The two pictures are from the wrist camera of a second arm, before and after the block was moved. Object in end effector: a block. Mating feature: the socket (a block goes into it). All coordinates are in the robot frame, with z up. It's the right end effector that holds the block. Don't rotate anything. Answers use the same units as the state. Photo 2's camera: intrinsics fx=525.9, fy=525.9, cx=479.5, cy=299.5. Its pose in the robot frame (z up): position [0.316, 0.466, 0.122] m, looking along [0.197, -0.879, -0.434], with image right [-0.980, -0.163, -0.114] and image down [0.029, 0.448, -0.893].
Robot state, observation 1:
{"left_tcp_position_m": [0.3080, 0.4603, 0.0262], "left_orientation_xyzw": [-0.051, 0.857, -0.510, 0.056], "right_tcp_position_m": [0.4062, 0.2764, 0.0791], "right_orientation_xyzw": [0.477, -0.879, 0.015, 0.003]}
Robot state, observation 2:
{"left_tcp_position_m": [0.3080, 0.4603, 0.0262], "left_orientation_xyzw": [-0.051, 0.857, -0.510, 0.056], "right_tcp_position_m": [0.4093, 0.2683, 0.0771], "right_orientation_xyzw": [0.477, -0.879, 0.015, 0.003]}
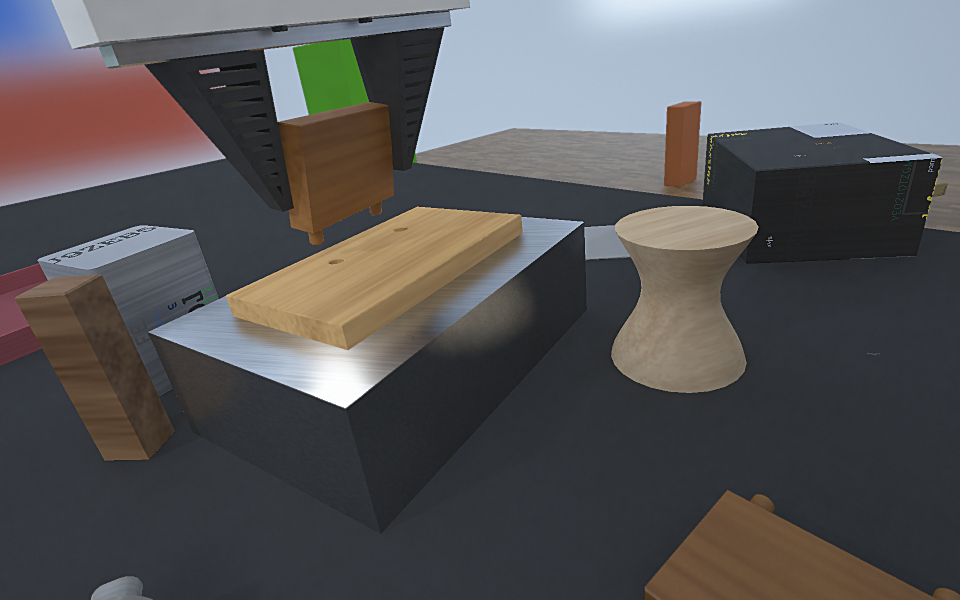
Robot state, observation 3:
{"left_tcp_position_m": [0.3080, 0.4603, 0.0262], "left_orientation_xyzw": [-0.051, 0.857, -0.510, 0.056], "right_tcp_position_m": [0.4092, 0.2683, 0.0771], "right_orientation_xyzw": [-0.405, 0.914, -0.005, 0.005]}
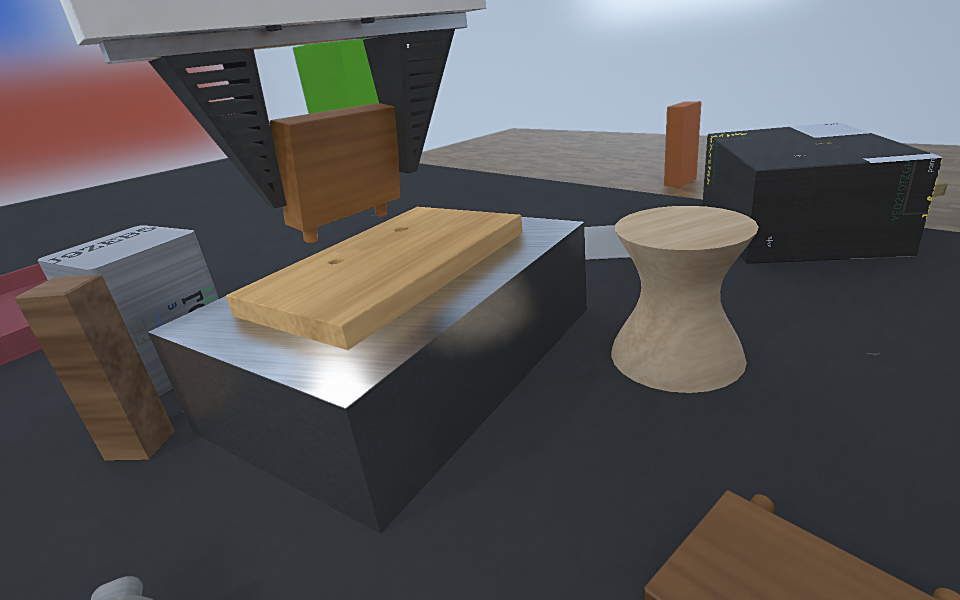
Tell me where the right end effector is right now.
[0.4092, 0.2683, 0.0771]
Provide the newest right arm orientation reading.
[-0.405, 0.914, -0.005, 0.005]
